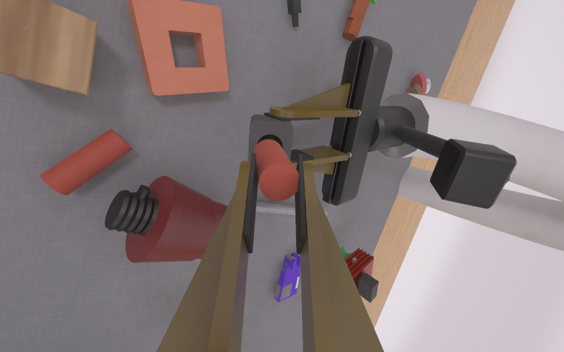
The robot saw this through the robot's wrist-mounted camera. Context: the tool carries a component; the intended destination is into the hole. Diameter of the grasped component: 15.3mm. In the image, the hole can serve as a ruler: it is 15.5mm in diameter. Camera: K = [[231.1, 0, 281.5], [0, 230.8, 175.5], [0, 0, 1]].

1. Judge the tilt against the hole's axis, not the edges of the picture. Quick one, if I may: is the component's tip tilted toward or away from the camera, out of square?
Away

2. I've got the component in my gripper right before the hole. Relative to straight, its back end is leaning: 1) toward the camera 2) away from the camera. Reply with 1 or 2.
1

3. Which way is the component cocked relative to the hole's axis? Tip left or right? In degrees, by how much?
5° left

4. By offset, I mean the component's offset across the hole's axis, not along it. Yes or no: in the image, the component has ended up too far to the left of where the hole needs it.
Yes

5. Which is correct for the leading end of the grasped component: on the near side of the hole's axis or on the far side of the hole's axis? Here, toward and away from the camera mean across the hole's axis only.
near side
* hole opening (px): x=269, y=147
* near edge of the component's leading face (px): x=266, y=139
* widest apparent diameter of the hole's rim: 26 px
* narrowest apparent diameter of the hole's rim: 25 px
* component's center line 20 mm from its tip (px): x=273, y=165
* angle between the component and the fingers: 36°
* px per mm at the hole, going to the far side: 1.7
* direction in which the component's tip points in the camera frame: [-0.16, -0.36, 0.92]
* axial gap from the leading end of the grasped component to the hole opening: 14.8 mm
